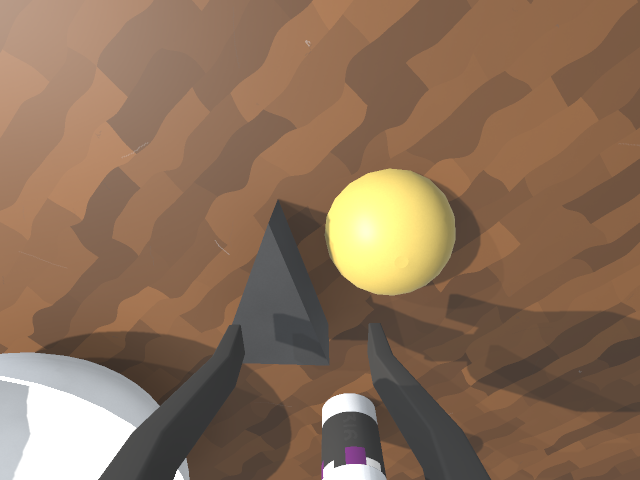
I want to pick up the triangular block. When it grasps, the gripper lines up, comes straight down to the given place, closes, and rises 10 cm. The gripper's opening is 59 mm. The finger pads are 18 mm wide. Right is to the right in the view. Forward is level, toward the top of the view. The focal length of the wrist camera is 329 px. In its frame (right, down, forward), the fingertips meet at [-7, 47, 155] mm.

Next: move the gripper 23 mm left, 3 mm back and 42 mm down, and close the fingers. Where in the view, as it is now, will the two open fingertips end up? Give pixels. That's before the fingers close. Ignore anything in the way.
[219, 294] and [319, 293]

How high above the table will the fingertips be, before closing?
10 mm

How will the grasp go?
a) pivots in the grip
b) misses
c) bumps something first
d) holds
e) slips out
d
